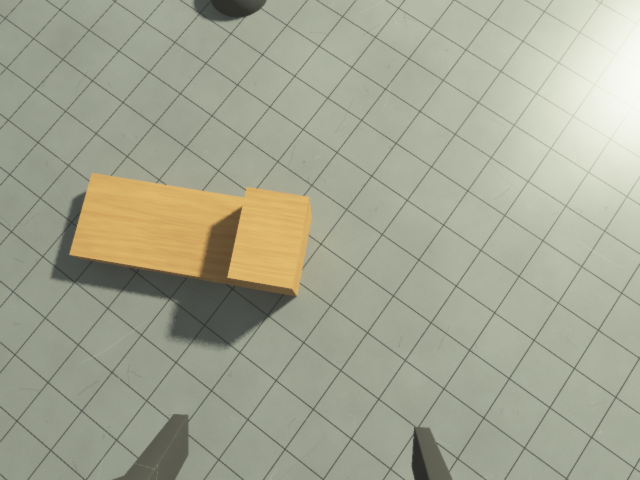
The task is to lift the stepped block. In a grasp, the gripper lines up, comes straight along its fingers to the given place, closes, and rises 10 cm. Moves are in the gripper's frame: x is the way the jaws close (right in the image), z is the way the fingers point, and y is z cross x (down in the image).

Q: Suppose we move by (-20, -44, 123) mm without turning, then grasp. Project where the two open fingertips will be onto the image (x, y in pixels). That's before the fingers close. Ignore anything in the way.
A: (218, 243) and (350, 248)

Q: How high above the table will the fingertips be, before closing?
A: 20 mm

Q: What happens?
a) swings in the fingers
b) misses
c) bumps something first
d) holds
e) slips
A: d

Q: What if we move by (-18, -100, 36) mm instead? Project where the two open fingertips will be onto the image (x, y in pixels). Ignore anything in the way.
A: (169, 126) and (366, 133)

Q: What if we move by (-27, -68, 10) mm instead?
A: (114, 220) and (335, 228)
